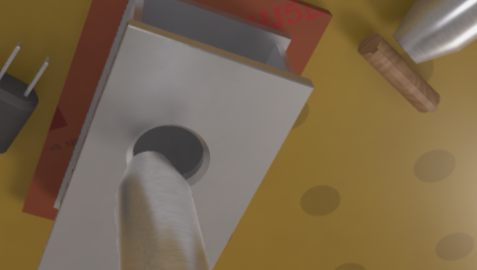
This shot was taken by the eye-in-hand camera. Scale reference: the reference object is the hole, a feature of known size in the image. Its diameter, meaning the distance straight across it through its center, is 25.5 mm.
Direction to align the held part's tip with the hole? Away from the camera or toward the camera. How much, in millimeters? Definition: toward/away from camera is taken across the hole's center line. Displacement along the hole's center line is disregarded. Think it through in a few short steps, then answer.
Tip at [148, 167], hole at [168, 159]
Gap along the axis ≈ 8.2 mm
Pushed straight in, it lands at [148, 152]
Its miss has a component of 6.2 px toward the camera
Scale that way ≈ 2.31 px/mm
Offset = 6.2 / 2.31 = 2.7 mm
=> Away, 2.7 mm
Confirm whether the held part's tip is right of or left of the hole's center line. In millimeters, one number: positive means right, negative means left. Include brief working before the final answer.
Tip at [148, 167], hole at [168, 159]
Gap along the axis ≈ 8.2 mm
Pushed straight in, it lands at [148, 152]
Its miss has a component of 19.6 px left
Scale that way ≈ 2.85 px/mm
Offset = 19.6 / 2.85 = 6.9 mm
=> -6.9
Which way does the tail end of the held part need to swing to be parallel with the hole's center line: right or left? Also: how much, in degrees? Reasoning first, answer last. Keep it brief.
Tip at [148, 167]
30 mm back along its center line: [159, 238]
If it were straight, that would be at [144, 235]
The difference has a component of 14.4 px right
At about 3.5 px/mm, that's 14.4 / 3.5 = 4.1 mm
Its tail end leans asin(4.1 / 30) = 8° that way, so its tip points left
=> Left, 8°
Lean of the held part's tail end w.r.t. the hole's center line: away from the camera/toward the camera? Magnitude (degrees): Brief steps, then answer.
If it were straight, the held part would be seen about 39° from end-on
It's seen about 42° from end-on
Its tail end leans 42 - 39 = 3° away from the camera, so its tip points toward the camera
=> Away, 3°
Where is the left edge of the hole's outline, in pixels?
[132, 158]
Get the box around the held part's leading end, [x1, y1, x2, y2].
[127, 151, 168, 183]
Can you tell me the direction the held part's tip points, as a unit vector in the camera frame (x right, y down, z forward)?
[-0.14, -0.46, 0.88]
